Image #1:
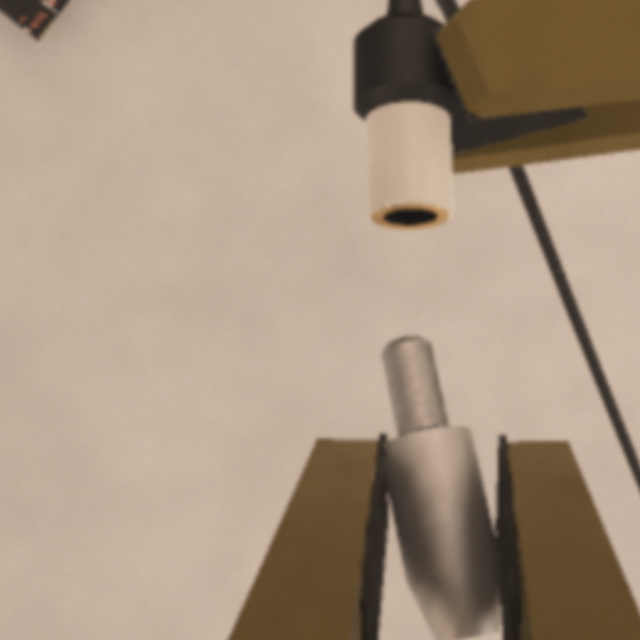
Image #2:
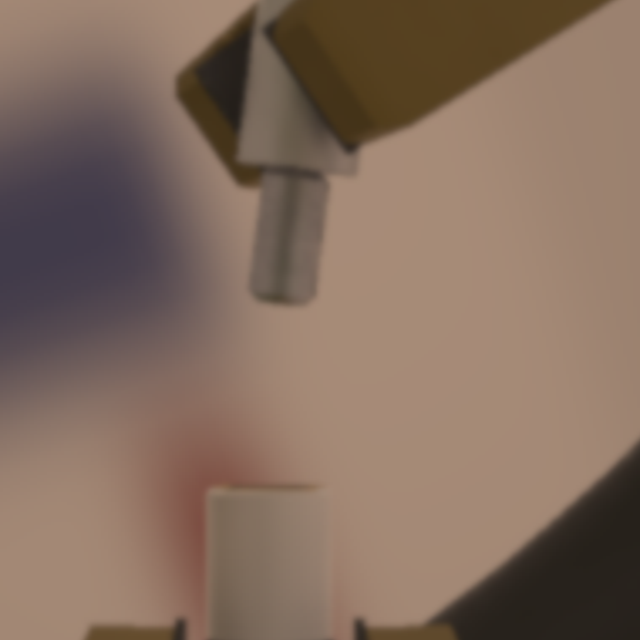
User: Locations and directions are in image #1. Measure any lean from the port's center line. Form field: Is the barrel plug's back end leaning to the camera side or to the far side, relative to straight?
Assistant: The back end leans 4° to the camera side.
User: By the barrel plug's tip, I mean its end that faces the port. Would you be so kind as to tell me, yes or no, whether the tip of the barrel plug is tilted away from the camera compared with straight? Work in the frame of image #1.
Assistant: Yes
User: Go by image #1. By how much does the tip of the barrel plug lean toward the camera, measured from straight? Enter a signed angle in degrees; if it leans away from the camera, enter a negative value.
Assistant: -4°
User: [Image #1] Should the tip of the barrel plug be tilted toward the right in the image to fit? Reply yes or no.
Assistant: yes
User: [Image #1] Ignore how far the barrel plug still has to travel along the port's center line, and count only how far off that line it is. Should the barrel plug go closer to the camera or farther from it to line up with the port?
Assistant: Farther
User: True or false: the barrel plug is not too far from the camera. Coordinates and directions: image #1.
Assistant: True
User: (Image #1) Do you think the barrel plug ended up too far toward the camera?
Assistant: Yes
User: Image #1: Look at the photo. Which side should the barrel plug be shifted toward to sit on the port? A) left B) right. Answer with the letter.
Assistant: B
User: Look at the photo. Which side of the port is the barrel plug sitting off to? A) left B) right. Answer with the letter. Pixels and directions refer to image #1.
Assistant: A
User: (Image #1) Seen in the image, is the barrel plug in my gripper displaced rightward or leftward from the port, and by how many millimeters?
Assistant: Leftward, 1 mm
